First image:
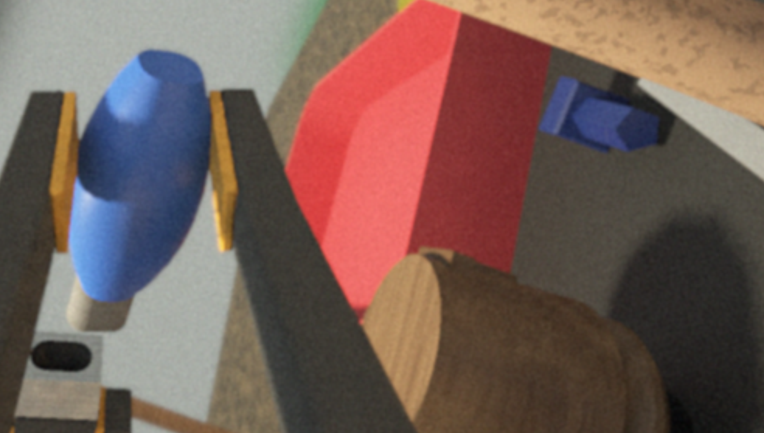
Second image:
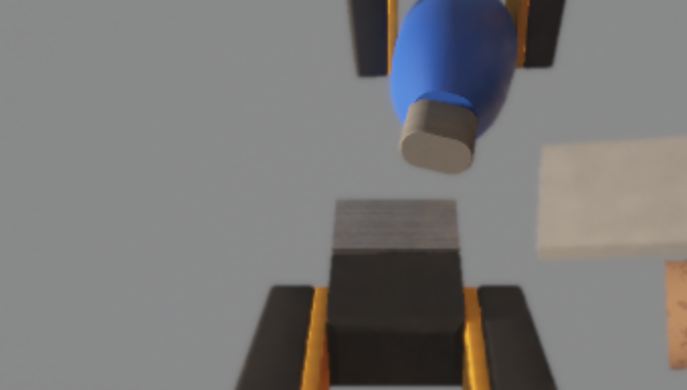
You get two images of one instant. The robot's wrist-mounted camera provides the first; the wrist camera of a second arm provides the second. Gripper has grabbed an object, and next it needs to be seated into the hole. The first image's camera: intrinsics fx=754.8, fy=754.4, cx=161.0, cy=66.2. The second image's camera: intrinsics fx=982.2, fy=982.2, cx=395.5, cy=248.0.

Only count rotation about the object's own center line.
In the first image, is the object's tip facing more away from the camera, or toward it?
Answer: away
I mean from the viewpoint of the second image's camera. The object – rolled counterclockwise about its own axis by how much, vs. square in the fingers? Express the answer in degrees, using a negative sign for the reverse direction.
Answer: -11
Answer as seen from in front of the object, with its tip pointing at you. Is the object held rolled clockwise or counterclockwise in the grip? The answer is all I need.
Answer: clockwise
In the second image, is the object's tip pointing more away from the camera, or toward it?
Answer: toward
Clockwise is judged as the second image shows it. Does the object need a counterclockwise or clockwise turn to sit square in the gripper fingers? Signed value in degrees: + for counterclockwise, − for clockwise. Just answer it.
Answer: +11
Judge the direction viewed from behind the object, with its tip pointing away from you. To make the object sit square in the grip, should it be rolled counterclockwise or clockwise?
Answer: clockwise
